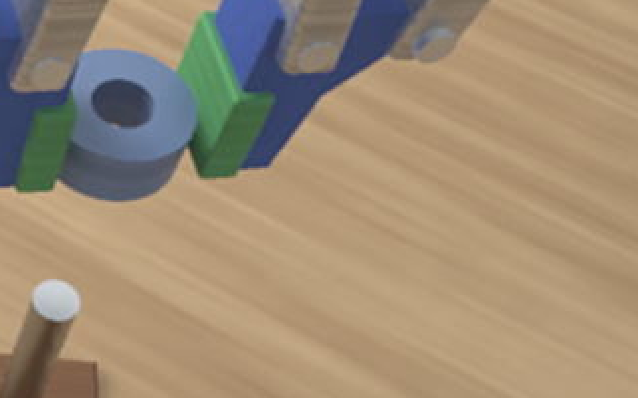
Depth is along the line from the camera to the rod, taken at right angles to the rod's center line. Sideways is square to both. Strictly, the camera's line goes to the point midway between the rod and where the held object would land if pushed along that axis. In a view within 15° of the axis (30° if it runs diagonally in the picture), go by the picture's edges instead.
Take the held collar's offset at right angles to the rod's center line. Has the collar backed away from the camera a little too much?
Yes
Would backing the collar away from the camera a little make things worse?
Yes
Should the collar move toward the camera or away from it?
toward
